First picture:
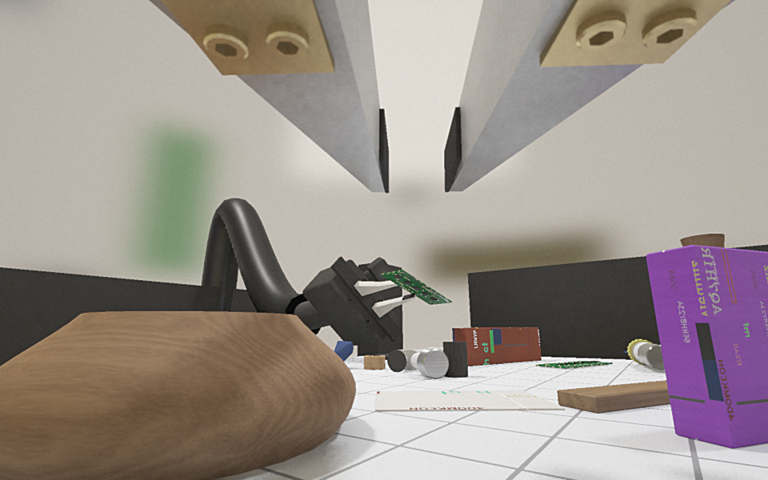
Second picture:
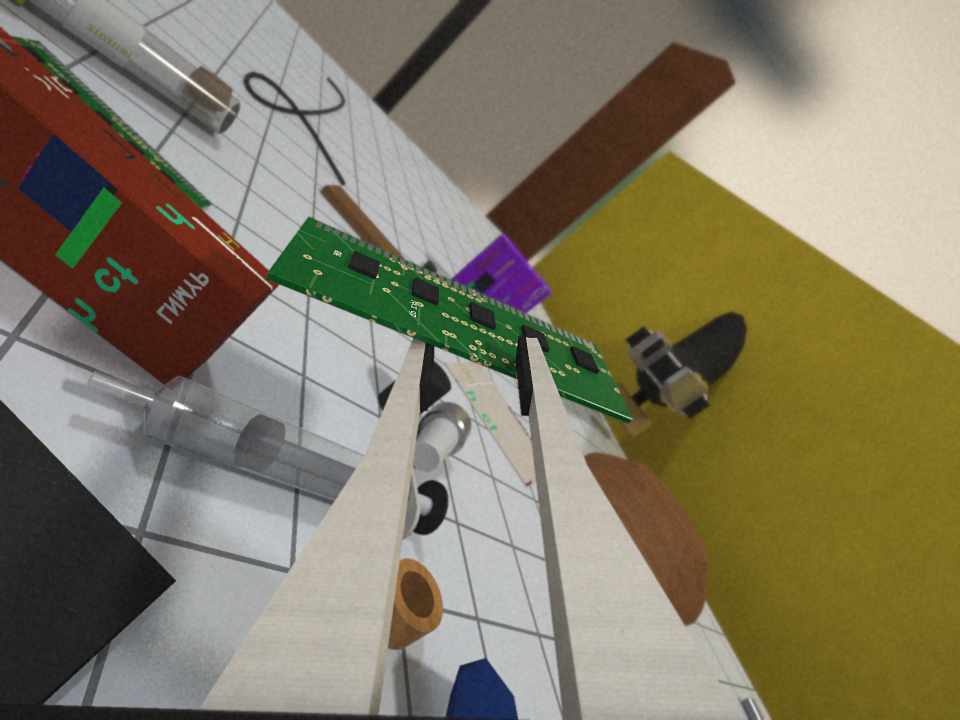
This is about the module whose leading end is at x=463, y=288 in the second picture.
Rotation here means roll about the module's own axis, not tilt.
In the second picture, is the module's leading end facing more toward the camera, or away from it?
away

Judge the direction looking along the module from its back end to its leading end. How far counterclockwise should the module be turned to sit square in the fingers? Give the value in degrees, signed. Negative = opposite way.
24.0
